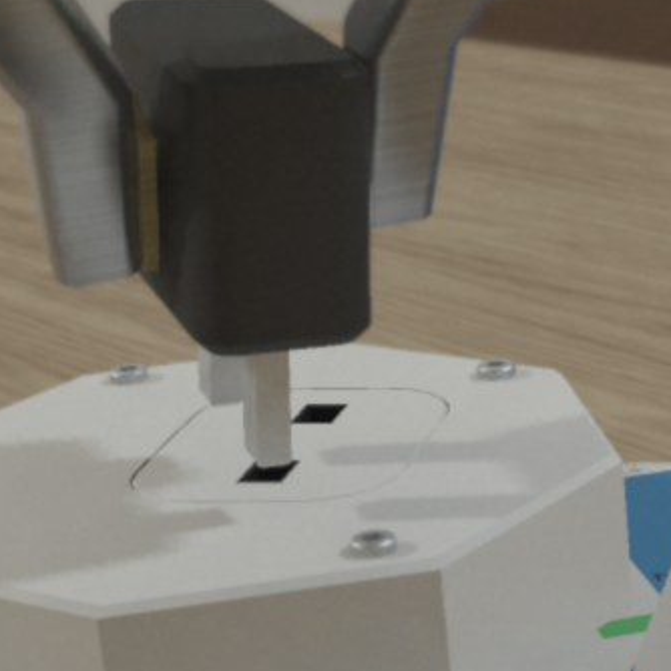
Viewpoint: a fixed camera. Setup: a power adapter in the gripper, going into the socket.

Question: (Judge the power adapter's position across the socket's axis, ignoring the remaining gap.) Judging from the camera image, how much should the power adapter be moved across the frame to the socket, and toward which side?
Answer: 6 mm toward the right

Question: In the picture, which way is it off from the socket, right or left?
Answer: left

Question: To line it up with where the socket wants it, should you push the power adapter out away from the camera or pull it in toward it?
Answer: Push out

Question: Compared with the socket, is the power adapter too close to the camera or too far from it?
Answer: Too close

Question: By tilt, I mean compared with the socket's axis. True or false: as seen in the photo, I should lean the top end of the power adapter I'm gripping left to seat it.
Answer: True

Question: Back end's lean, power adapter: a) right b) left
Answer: a

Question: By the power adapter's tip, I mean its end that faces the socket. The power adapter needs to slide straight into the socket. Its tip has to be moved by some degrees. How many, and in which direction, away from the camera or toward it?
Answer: 2 degrees, toward the camera.

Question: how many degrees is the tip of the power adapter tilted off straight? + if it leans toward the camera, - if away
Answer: -2°

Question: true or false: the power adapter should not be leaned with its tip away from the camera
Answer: true

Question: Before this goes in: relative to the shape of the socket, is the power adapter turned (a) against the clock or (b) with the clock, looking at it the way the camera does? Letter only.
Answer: a

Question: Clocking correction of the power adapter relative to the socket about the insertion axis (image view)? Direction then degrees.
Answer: CW 33 deg
